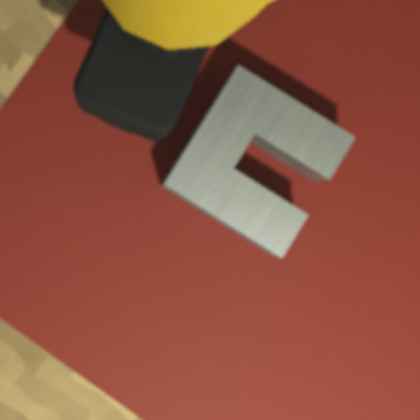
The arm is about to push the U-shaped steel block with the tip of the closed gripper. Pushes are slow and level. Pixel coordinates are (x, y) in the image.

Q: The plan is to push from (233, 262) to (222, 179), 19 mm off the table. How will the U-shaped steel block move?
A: It slides, and turns clockwise by about 15° (seen from above).
